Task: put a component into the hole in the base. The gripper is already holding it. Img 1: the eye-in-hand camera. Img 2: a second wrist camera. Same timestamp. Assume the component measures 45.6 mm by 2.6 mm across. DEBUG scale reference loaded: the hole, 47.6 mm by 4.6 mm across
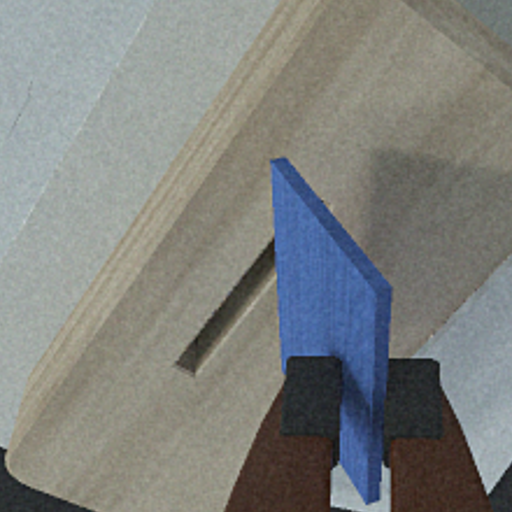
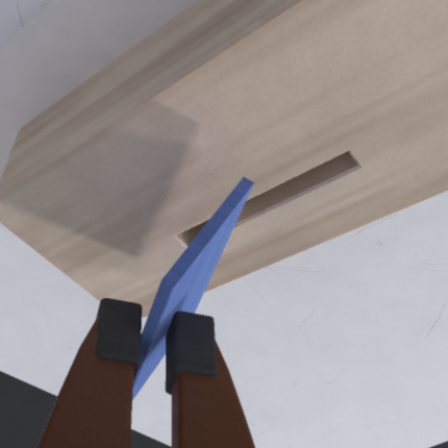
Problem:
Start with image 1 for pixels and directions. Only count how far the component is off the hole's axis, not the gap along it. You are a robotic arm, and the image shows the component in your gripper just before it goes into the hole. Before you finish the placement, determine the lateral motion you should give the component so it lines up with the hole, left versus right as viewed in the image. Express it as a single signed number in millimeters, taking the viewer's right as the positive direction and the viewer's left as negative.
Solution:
-6 mm
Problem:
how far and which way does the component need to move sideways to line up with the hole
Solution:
6 mm left
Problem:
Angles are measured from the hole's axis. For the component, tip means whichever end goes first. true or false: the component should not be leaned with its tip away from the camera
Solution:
false
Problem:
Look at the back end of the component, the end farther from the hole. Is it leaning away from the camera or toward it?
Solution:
Away
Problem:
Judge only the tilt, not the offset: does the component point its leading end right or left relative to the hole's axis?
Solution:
left
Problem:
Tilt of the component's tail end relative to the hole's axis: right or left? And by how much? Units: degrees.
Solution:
22 deg right
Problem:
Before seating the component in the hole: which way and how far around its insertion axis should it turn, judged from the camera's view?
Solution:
clockwise 37°
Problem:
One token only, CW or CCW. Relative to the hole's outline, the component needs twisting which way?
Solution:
CW
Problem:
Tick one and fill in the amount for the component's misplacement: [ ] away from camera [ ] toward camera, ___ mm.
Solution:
Toward camera, 10 mm
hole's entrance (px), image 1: (248, 291)
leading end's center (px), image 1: (282, 273)
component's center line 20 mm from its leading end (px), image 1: (329, 340)
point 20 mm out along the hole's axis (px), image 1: (246, 356)
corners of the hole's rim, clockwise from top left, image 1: (309, 193), (330, 207), (194, 375), (174, 365)
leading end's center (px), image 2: (216, 252)
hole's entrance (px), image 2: (260, 204)
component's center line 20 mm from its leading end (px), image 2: (178, 302)
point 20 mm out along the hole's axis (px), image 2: (256, 268)
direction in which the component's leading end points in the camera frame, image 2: [0.45, -0.65, 0.61]
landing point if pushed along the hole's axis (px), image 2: (219, 225)
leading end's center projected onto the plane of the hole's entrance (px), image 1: (282, 246)
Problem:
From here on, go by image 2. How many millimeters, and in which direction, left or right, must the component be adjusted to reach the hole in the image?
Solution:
9 mm, right
